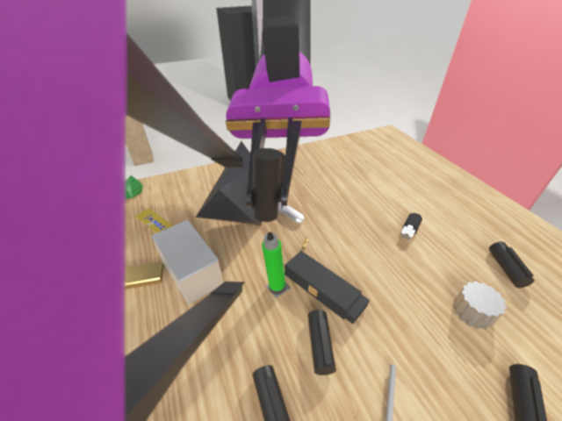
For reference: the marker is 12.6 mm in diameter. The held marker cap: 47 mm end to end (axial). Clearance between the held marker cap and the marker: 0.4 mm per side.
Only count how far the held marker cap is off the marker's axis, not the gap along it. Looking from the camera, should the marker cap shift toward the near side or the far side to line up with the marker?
Far side
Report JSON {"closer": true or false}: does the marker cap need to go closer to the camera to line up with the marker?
{"closer": false}
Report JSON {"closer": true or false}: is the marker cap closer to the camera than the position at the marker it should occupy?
{"closer": true}
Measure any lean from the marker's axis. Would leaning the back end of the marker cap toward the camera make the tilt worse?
No
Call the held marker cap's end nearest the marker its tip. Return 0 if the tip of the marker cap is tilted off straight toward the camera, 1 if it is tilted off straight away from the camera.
0
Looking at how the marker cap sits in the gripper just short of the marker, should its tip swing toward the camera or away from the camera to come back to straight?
Its tip should swing 7° away from the camera.
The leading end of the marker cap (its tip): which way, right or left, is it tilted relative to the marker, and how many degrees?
Left, 8°
